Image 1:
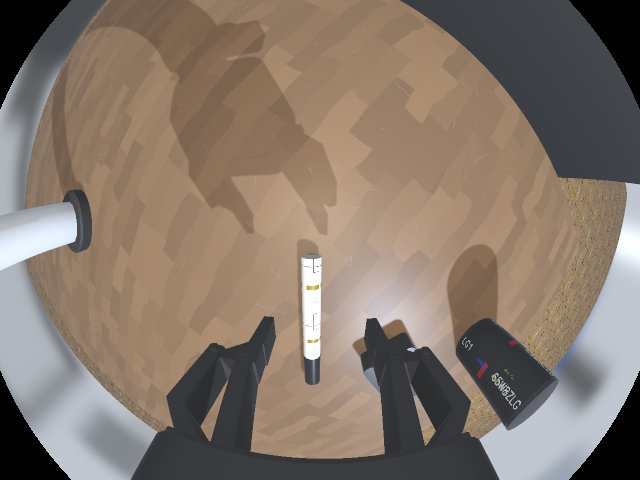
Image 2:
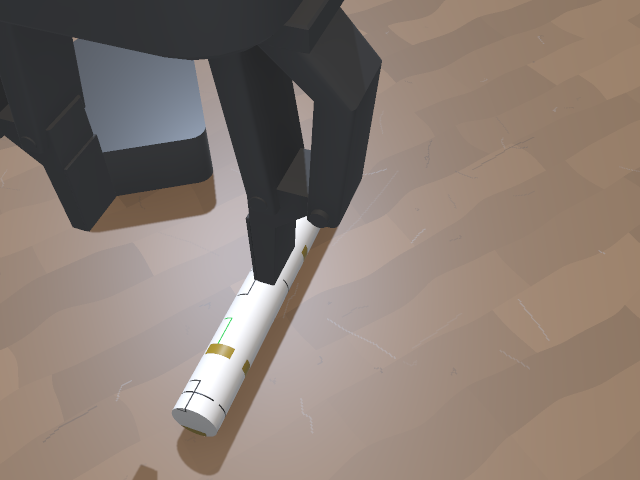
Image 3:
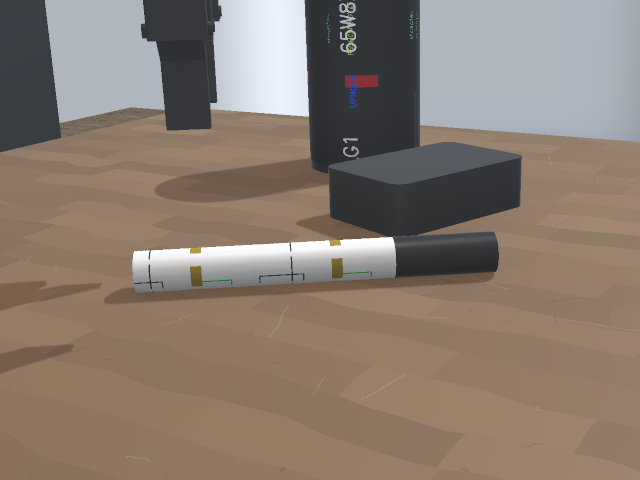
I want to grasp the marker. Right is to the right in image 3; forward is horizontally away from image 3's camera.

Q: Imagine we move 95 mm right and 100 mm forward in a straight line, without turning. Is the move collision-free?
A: Yes
